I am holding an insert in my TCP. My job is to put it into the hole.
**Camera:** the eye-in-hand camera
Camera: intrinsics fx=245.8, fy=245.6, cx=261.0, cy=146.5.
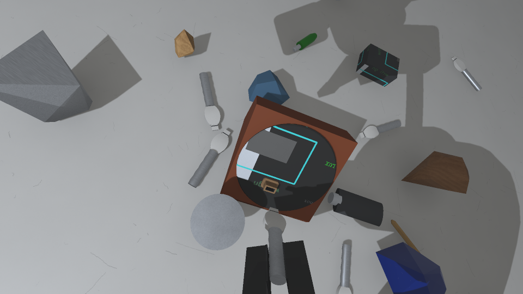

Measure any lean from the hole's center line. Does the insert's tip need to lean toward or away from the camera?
It needs to lean toward the camera.
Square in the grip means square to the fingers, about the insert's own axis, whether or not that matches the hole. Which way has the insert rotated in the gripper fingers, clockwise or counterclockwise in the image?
Clockwise
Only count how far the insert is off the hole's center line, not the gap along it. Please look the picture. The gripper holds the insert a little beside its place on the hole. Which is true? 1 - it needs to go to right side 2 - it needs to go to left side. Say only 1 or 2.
2
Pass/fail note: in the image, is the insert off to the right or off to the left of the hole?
Off to the right
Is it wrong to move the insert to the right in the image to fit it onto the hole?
Yes
